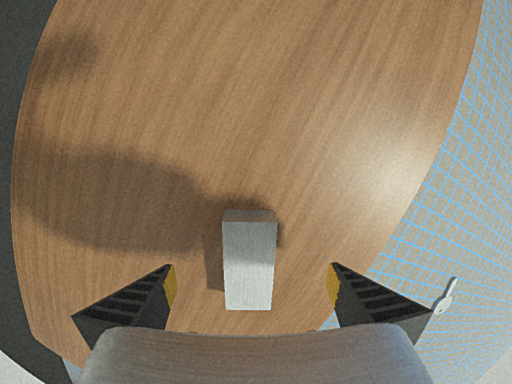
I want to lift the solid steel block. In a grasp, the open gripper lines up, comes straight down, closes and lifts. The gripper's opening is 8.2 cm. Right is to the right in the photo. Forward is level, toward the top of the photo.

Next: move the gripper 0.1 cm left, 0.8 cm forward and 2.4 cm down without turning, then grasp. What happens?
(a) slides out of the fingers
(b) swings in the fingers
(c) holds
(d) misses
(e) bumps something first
c

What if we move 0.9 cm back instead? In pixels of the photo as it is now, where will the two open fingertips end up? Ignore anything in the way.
(178, 289) and (324, 287)

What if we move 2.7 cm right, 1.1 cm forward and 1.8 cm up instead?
(220, 284) and (390, 272)
